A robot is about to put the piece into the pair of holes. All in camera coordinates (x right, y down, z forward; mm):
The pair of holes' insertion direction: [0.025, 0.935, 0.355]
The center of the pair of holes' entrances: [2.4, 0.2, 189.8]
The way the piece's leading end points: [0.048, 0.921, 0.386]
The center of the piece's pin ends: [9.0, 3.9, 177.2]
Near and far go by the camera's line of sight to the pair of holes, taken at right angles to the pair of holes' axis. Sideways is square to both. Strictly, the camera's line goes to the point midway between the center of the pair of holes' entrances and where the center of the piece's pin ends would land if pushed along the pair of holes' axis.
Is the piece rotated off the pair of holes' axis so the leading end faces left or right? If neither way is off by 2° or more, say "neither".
neither

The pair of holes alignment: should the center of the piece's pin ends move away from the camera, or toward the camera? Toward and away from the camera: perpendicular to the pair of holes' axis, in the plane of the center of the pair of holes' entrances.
away

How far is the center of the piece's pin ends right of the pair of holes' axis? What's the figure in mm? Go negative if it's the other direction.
7

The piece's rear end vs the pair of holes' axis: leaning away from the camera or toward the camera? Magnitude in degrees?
toward, 2°
